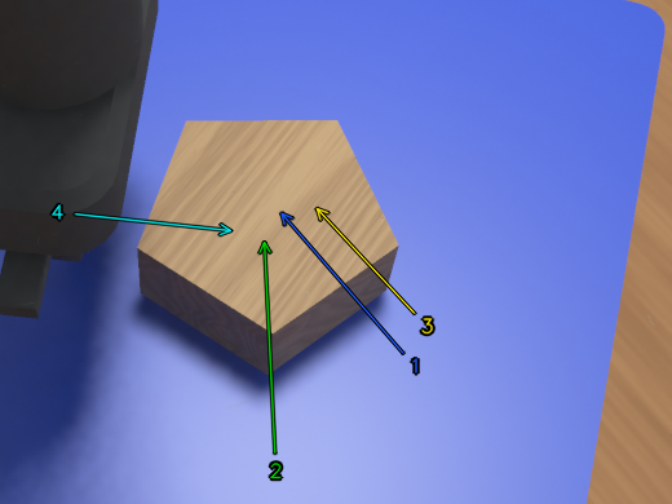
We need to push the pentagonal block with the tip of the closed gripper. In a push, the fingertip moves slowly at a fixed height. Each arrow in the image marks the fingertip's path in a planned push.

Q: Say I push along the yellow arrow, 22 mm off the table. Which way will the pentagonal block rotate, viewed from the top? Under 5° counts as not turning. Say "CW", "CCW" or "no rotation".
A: CCW
